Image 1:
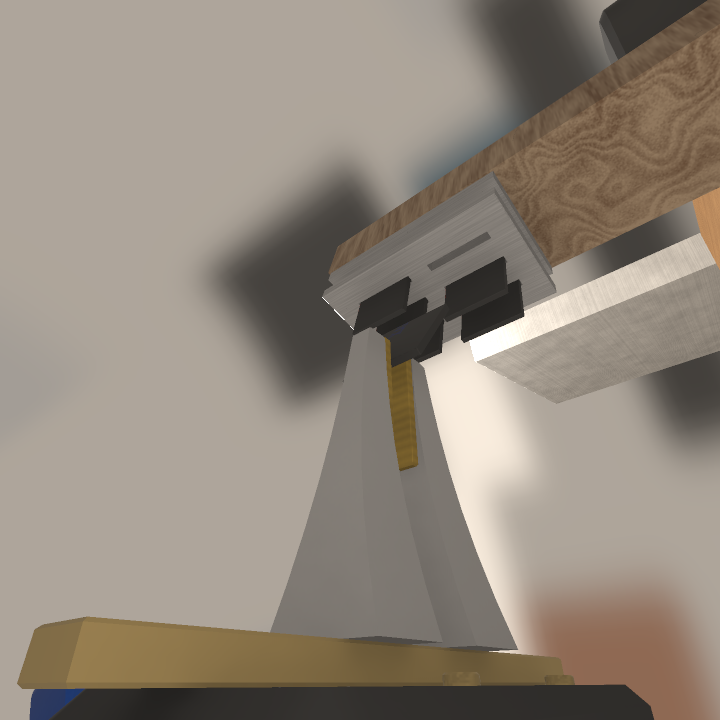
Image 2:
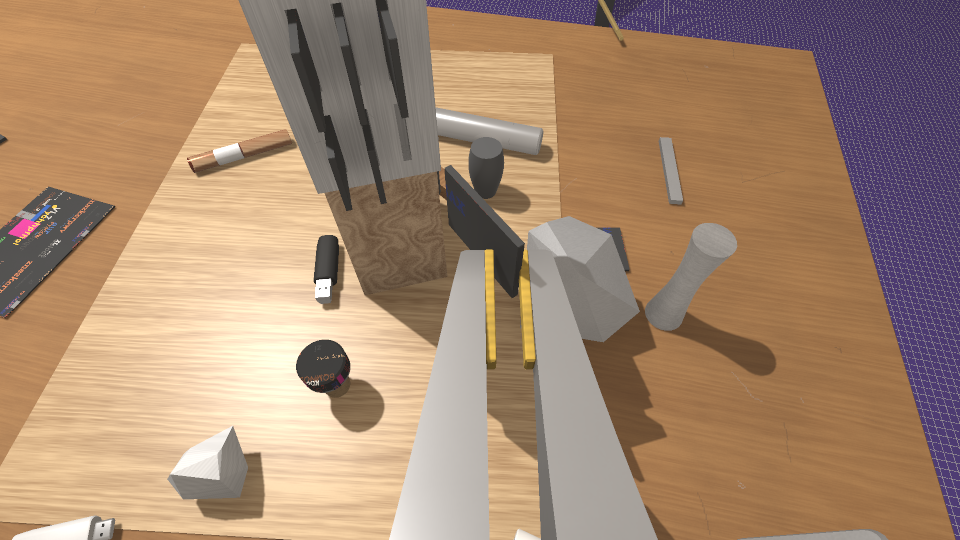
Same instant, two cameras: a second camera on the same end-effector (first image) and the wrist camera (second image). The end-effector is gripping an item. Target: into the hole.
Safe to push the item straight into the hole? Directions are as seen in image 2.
Not yet. Swing the item's tail end 20° left and 3° toward the camera, pivoting on its leading end. Shift the item 8.3 mm left and 9.1 mm away from the camera. Then slide it straight in.
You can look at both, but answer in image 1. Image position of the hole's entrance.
[458, 252]
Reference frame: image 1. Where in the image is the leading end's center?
[414, 322]
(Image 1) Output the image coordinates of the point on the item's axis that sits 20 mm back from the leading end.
[394, 349]
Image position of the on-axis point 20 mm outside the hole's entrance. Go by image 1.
[456, 284]
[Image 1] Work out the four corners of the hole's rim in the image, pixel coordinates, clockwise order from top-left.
[426, 265], [486, 231], [491, 238], [431, 271]
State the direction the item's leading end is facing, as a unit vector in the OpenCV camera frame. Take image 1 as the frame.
[0.36, -0.44, 0.82]
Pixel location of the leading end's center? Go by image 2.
[449, 196]
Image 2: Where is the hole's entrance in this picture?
[403, 133]
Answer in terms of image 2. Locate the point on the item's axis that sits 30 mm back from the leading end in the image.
[513, 268]
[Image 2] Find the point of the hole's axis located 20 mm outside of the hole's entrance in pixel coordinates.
[414, 174]
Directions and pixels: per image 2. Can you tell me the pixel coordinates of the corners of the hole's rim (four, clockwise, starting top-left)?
[393, 104], [403, 102], [412, 159], [403, 161]
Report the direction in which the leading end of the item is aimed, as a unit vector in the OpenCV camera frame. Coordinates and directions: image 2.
[-0.58, -0.68, 0.44]
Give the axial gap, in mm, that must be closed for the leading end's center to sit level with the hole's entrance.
41.3 mm
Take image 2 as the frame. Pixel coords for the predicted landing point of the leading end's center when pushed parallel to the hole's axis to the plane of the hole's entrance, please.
[421, 106]
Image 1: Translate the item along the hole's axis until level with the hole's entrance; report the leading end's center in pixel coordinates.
[423, 250]
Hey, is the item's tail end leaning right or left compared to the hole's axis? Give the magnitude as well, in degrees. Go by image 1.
left, 12°
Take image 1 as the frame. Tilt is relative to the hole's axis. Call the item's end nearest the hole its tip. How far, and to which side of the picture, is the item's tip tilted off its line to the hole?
12° to the right
